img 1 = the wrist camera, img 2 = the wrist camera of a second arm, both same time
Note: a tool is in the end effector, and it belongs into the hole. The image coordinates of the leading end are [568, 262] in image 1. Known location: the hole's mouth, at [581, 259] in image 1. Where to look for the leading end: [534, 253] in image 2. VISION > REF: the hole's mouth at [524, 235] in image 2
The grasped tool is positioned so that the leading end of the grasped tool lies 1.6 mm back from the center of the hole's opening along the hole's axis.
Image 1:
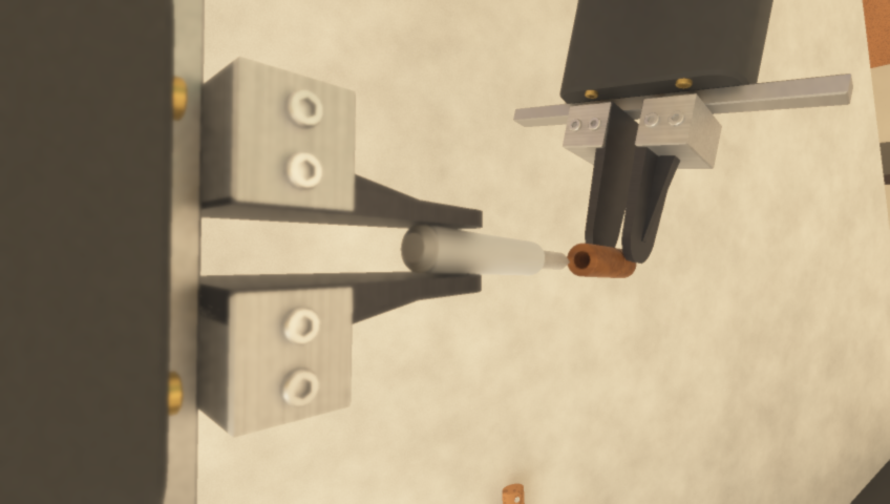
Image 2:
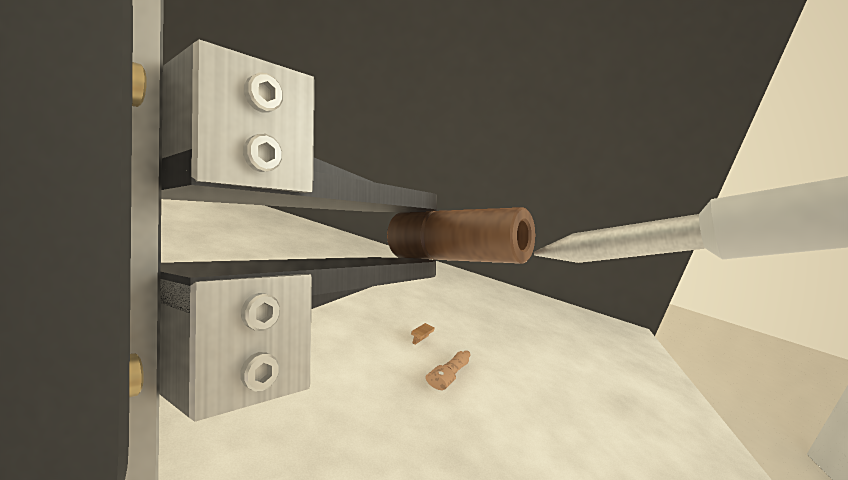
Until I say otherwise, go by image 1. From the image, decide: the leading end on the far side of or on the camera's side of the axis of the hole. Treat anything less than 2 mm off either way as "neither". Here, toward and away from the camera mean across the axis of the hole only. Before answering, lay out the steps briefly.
Image 1: leading end at [568, 262], hole at [581, 259]
Image 2: leading end at [534, 253], hole at [524, 235]
Let g be the gap along the axis, d the offset away from image 1's camera, and s the offset downward in image 1
s ≈ 1.1 mm
In image 1 it looks 4.1 mm out along the axis: 0.47 g + 0.88 d - 0.01 s = 4.1
In image 2 it looks 2.1 mm out along the axis: 0.91 g + 0.03 d + 0.42 s = 2.1
Solving: g = 1.7 mm, d = 3.8 mm
So: far side
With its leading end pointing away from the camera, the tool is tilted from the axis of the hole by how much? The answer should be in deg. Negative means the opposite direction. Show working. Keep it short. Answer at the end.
Leading end at [568, 262]
50 mm back along its center line: [497, 255]
If it were straight, that would be at [474, 253]
The difference has a component of 22.4 px towards the camera
At about 2.95 px/mm, that's 22.4 / 2.95 = 7.6 mm
Its rear end leans asin(7.6 / 50) = 9° that way, so its leading end points away from the camera
So: 9
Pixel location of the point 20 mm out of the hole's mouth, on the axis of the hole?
[549, 256]
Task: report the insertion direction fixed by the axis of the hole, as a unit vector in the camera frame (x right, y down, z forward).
[0.70, 0.06, 0.71]
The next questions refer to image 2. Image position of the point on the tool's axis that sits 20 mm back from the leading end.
[639, 239]
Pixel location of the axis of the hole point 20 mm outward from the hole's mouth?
[629, 235]
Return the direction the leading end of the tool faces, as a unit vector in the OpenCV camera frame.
[-0.77, 0.14, 0.62]
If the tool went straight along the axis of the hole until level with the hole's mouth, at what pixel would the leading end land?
[527, 253]
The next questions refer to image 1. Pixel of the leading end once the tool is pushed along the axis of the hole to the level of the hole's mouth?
[570, 262]
